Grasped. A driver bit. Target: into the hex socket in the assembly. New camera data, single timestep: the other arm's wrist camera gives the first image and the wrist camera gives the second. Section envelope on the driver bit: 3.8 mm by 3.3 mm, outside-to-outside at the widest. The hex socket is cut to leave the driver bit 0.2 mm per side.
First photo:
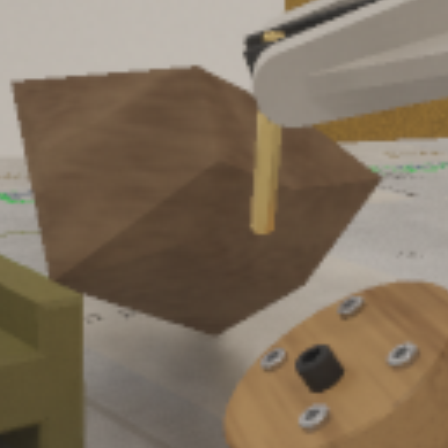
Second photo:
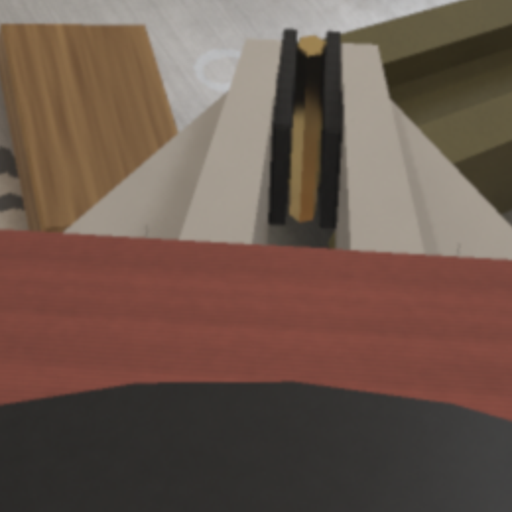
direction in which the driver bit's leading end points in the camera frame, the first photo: [-0.13, 0.81, 0.57]
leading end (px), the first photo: [262, 229]
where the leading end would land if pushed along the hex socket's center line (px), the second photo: [272, 378]
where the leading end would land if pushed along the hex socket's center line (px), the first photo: [336, 342]

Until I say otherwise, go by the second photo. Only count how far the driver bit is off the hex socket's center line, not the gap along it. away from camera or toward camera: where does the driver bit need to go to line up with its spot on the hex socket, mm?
away from camera, 5.1 mm

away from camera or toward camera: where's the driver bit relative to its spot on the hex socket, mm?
toward camera, 5.1 mm
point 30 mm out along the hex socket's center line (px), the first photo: [218, 219]
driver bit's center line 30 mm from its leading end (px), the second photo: [310, 59]

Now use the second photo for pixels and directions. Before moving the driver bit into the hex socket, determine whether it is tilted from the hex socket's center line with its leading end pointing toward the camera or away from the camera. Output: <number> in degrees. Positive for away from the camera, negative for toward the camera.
36

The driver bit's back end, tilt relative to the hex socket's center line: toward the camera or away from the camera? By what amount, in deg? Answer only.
toward, 36 degrees
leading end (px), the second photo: [302, 212]

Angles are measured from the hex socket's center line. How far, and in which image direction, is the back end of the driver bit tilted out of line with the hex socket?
5° to the left

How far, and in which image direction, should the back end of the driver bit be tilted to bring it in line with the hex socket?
5° to the right
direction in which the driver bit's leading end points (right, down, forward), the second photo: [-0.01, 0.74, 0.67]
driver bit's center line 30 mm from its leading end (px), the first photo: [274, 53]

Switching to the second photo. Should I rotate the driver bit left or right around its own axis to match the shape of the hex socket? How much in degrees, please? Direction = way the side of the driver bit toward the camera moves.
Unclear from this view: somewhere between 12 degrees left and 22 degrees right. A closer look or another angle would help.
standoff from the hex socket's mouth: 24.8 mm
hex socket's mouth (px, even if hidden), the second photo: [271, 362]
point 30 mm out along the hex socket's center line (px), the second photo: [307, 166]
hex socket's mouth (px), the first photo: [311, 356]
